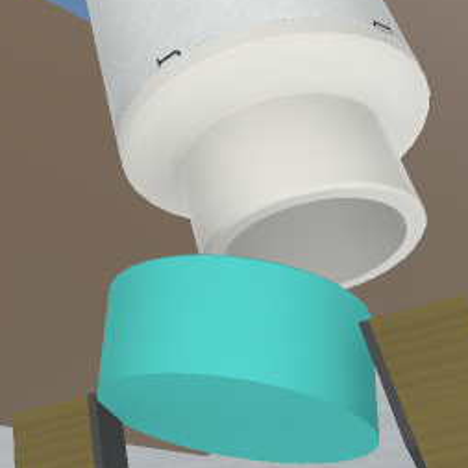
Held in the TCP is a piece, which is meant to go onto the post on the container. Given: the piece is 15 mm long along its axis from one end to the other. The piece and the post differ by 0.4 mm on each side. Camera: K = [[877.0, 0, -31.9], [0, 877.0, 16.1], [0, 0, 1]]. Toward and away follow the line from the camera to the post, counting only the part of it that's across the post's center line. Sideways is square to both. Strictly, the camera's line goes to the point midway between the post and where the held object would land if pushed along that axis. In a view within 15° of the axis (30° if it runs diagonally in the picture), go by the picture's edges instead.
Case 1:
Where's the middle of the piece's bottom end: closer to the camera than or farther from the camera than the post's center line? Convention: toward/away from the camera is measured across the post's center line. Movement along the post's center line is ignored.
Farther

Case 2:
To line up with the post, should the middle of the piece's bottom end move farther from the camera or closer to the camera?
Closer

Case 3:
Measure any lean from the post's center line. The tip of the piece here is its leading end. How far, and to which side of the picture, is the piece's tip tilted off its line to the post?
17° to the right

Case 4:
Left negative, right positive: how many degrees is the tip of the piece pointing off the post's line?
17°

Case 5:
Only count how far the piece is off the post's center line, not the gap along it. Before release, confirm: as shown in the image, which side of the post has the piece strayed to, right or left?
Left

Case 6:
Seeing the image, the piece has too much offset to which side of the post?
The left

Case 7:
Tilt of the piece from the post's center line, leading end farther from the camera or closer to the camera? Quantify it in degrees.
1° closer

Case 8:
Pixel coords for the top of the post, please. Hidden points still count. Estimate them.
(313, 248)

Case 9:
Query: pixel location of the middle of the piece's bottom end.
(235, 308)

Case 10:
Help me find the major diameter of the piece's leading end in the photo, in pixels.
264

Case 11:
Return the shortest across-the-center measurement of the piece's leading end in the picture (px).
96

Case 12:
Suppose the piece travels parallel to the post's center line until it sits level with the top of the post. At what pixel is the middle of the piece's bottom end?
(225, 275)
